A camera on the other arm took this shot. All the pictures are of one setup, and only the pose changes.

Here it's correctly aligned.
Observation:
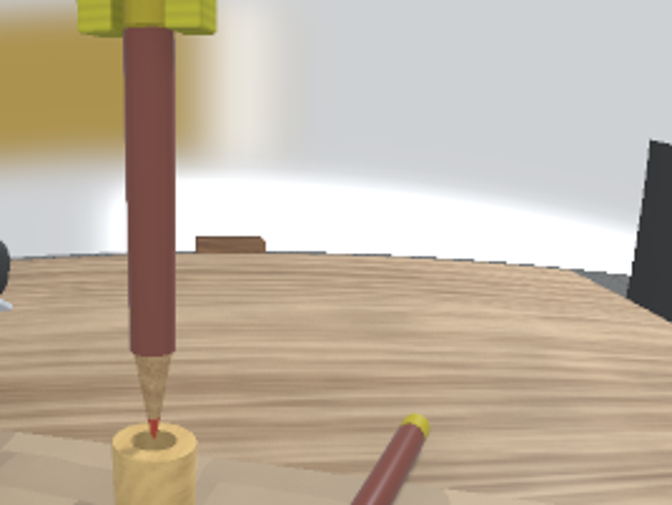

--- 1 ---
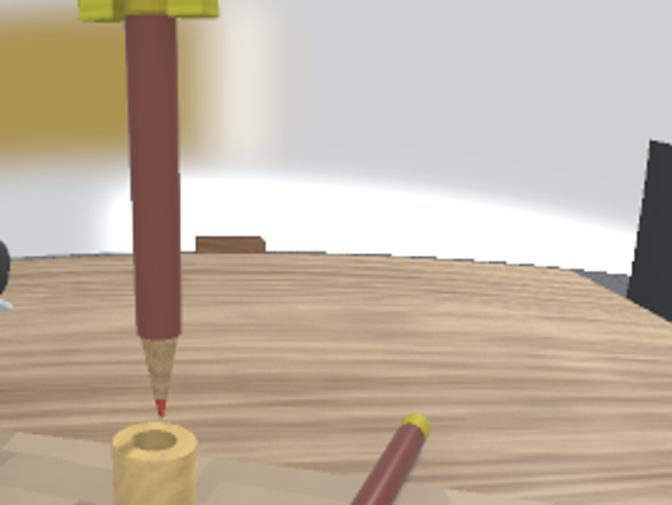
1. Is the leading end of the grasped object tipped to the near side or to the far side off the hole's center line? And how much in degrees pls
4° to the far side

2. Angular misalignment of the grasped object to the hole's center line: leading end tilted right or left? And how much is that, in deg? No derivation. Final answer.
1° right
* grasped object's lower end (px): (161, 417)
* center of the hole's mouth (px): (154, 440)

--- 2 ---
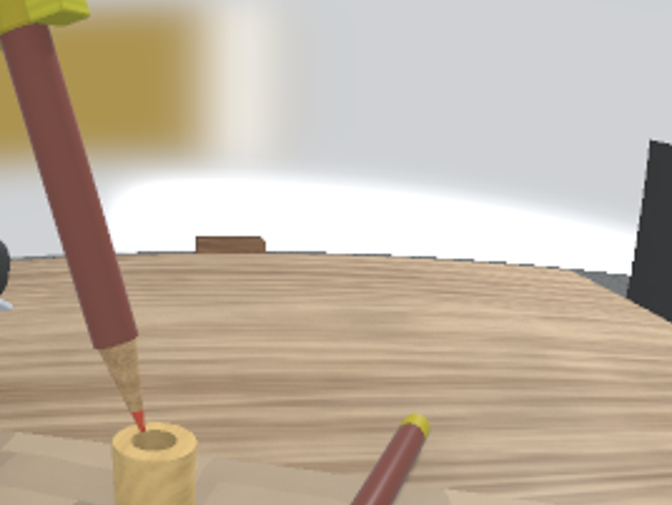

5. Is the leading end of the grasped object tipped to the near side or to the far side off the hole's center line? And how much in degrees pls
4° to the near side

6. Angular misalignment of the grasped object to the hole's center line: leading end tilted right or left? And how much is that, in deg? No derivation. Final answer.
14° right
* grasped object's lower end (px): (143, 431)
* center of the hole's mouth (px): (154, 440)
